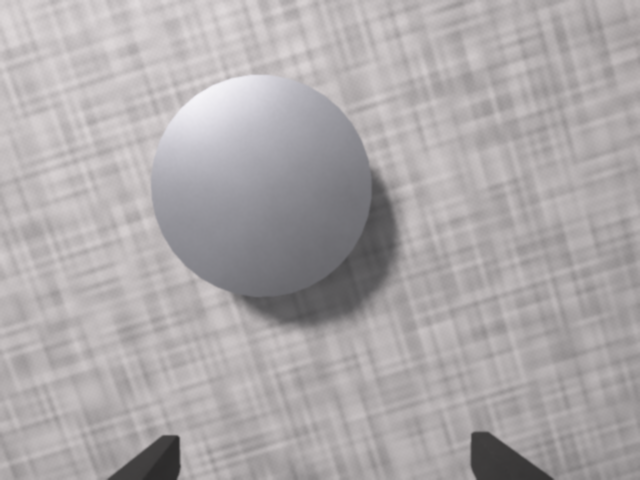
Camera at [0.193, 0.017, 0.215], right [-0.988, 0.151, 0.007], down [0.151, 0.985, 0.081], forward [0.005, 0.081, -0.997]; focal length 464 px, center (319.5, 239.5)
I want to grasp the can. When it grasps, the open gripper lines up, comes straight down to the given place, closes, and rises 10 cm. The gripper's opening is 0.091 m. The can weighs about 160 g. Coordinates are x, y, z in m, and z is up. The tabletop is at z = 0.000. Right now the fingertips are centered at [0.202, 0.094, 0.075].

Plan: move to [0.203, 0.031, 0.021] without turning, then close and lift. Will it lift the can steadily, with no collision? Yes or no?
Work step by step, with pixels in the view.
Open fingertips: [189, 241] and [407, 239]
Their height above the table: 0.021 m
Way in: a finger hits the can at [178, 231].
Answer: No

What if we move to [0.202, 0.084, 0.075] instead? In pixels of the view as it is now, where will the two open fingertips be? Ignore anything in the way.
[174, 423] and [466, 420]

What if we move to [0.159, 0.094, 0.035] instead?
[315, 383] and [544, 380]

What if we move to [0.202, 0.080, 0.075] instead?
[172, 410] and [465, 407]

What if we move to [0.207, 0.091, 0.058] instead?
[181, 421] and [440, 418]

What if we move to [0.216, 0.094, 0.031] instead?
[177, 399] and [400, 397]
